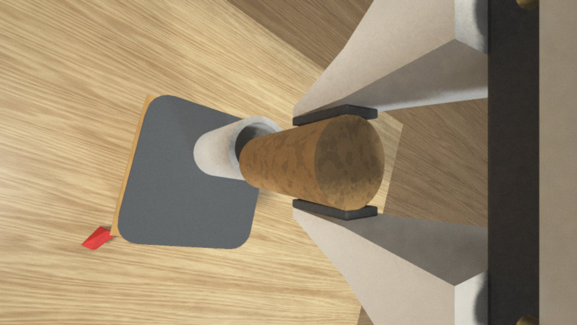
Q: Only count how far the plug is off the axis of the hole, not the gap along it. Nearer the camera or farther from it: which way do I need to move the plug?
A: Farther from it.

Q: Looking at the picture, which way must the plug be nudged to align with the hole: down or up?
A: Up

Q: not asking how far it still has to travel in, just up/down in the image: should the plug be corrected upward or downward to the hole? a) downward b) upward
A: b
